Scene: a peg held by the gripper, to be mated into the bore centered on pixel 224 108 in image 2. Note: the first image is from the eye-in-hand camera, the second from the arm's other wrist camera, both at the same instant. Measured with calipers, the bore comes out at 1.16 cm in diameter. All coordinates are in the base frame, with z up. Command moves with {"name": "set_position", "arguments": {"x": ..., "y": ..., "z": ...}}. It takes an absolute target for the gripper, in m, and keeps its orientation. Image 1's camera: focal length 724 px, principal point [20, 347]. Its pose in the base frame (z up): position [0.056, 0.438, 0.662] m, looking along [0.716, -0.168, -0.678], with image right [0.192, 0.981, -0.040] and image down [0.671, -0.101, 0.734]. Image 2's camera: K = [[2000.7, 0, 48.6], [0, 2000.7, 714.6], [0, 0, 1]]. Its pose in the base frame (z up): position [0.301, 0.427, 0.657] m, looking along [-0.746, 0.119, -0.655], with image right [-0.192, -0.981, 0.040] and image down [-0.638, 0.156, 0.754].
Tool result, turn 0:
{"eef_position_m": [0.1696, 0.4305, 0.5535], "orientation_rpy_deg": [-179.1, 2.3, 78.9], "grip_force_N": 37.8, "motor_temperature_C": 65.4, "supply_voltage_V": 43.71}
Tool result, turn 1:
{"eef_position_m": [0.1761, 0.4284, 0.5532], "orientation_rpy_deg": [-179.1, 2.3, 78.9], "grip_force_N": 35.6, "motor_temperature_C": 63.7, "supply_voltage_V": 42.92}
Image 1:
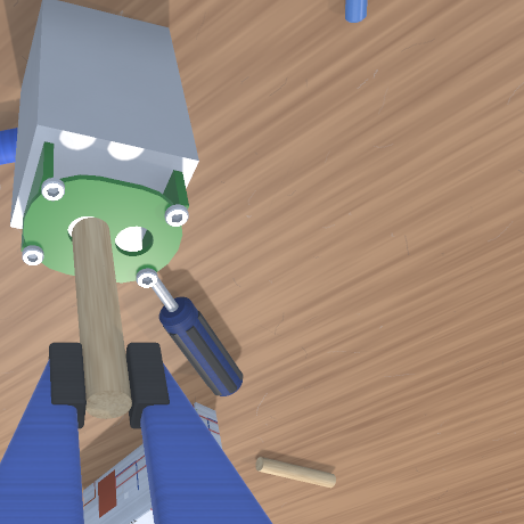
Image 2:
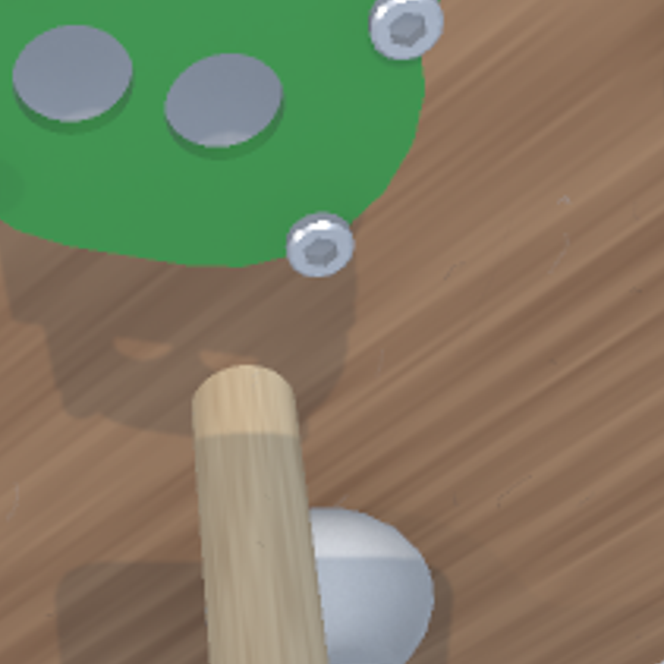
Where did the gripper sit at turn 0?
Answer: [0.1696, 0.4305, 0.5535]

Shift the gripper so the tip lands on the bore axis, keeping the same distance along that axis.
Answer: {"name": "set_position", "arguments": {"x": 0.1936, "y": 0.4257, "z": 0.5532}}
